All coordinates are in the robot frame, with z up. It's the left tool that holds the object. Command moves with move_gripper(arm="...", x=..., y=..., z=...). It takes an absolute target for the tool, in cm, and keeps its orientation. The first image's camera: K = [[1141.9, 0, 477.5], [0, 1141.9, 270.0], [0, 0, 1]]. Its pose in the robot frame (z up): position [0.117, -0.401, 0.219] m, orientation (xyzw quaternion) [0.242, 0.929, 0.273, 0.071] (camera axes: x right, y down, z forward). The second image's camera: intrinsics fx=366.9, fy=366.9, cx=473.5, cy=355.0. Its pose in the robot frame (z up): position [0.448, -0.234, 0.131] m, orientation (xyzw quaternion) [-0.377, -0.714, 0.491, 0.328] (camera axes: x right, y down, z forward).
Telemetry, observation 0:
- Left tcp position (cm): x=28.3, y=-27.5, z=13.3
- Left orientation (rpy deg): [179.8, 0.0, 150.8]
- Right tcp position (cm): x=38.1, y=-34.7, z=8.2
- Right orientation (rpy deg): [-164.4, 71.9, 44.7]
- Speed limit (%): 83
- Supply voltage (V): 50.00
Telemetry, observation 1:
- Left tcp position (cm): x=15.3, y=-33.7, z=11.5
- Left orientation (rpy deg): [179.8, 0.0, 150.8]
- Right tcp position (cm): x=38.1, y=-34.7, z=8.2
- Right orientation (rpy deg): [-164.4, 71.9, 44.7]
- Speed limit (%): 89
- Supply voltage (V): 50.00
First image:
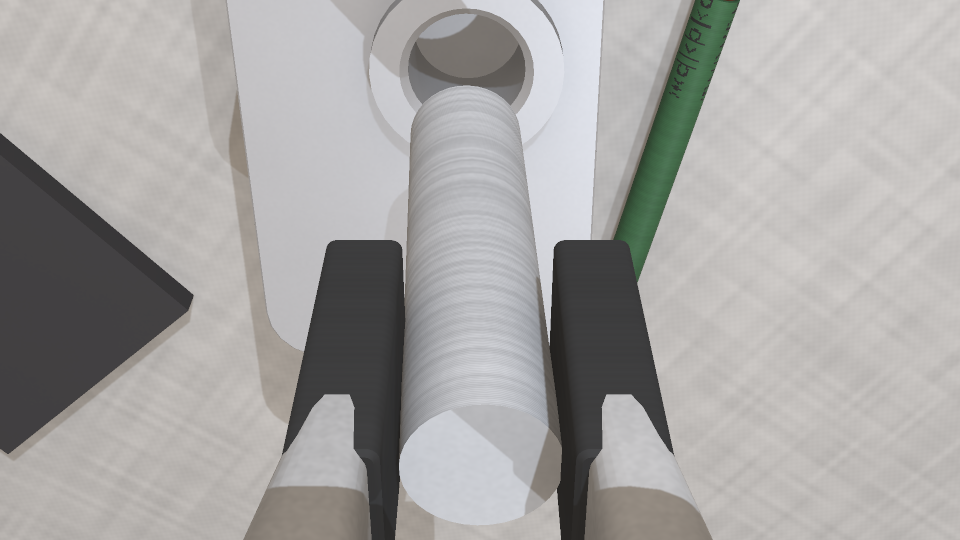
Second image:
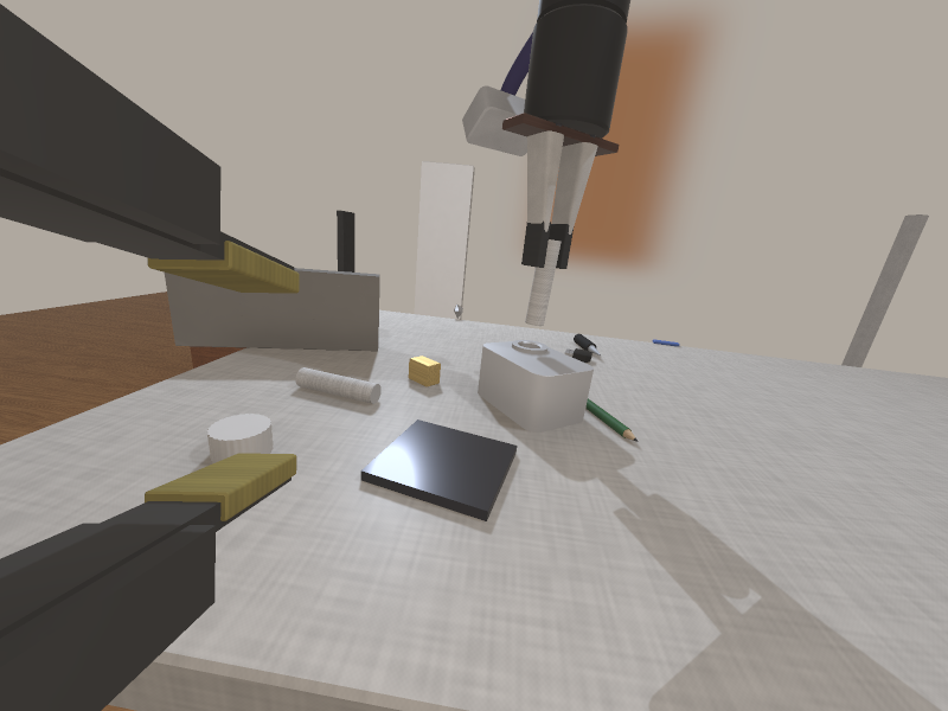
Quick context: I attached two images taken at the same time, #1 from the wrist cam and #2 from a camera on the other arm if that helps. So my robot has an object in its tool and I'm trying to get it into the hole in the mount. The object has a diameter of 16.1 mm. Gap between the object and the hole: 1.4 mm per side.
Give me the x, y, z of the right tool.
x=38.1, y=-34.7, z=8.2
